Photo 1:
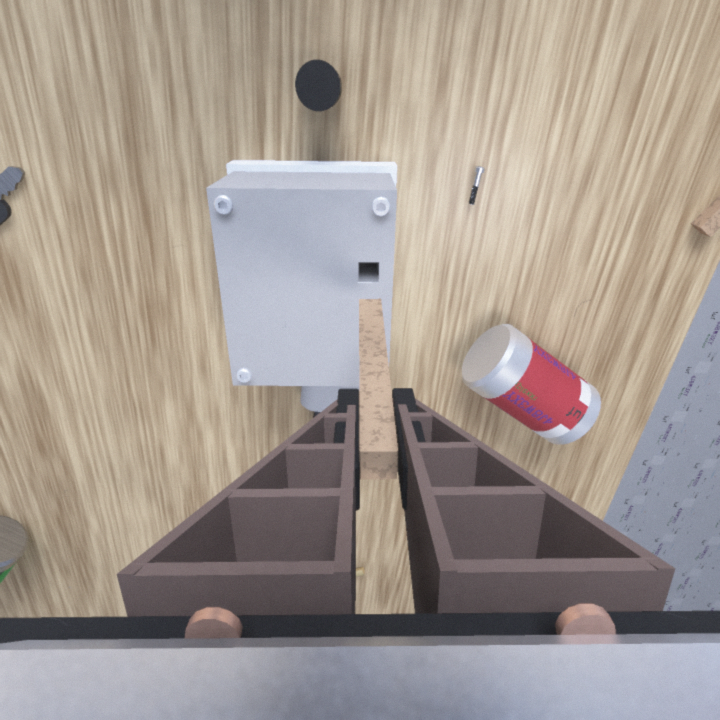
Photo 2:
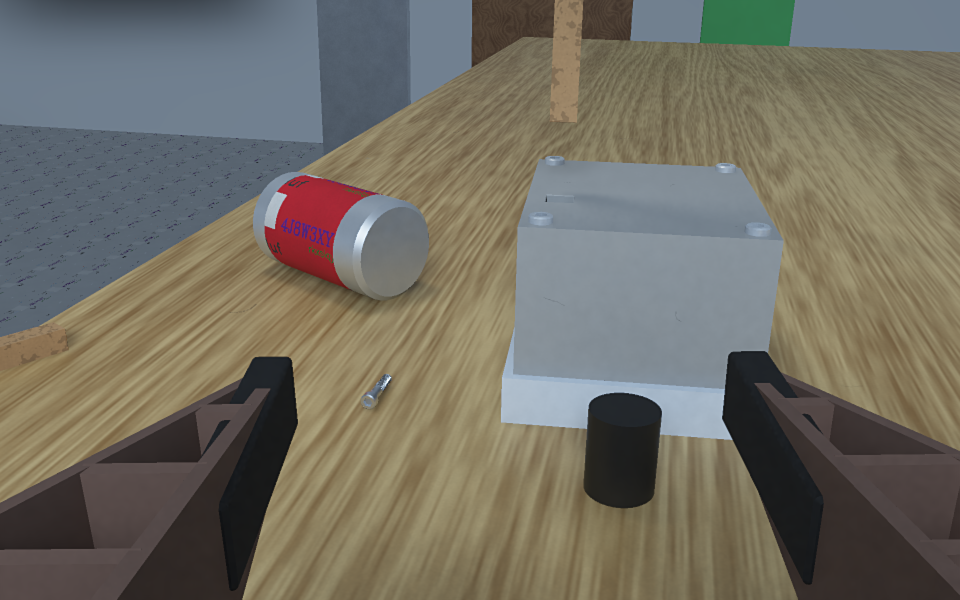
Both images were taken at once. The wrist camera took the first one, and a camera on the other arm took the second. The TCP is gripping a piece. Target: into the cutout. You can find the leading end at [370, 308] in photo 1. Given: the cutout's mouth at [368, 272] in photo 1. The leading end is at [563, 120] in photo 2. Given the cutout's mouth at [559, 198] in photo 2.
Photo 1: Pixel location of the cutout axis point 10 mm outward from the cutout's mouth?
[369, 281]
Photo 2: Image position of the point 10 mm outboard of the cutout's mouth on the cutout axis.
[561, 164]
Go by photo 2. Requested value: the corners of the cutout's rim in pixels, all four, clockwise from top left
[547, 194], [573, 195], [573, 202], [545, 201]
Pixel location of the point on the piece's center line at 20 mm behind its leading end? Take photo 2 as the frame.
[566, 46]
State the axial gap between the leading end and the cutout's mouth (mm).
21.3
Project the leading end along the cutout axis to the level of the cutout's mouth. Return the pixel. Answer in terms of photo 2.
[559, 193]
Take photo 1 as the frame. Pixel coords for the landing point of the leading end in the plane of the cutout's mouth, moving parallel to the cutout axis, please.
[368, 287]
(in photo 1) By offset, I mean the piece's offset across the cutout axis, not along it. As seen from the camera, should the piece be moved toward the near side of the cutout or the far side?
near
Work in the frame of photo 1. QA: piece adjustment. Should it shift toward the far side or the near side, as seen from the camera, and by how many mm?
Near side, 5.8 mm
